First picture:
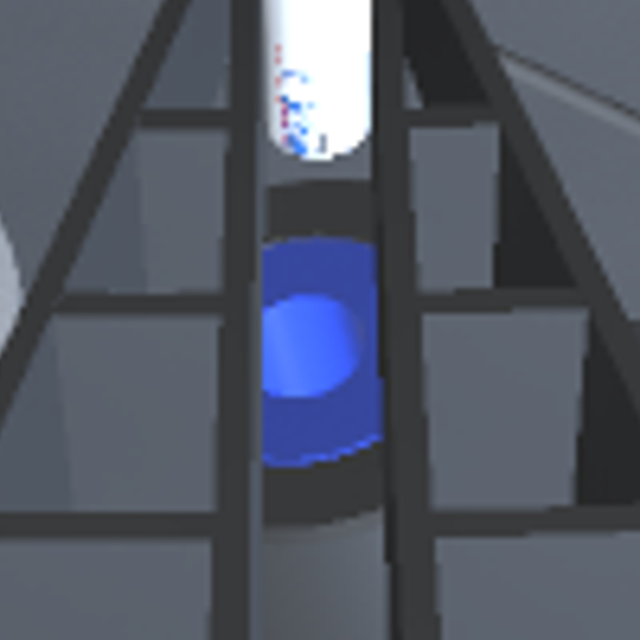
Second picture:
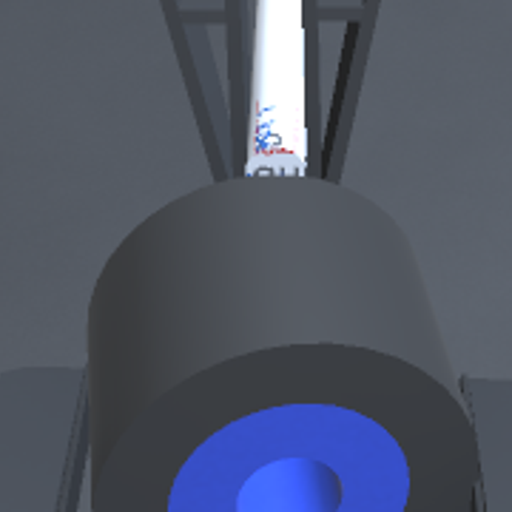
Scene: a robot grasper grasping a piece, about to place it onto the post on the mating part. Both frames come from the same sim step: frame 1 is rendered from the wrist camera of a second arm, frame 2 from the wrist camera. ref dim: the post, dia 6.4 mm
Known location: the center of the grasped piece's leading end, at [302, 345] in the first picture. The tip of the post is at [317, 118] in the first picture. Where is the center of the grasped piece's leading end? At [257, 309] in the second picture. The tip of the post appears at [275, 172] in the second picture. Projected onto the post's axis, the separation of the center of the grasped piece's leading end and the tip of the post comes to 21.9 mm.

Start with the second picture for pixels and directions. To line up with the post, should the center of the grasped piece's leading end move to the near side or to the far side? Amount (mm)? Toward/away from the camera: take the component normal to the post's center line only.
1 mm to the far side
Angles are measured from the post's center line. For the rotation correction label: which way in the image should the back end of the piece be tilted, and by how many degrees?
Left, 9°
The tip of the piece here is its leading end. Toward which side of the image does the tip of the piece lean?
Left
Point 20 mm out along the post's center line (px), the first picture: [320, 316]
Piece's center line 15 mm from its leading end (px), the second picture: [278, 434]
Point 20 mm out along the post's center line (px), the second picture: [271, 304]
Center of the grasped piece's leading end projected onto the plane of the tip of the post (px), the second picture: [264, 163]
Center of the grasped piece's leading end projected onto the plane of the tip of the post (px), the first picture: [298, 131]
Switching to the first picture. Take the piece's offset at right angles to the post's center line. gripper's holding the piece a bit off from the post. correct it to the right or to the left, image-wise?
to the right
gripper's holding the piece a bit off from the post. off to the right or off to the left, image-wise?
to the left
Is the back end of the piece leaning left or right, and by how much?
Right, 9°
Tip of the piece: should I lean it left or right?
Right.
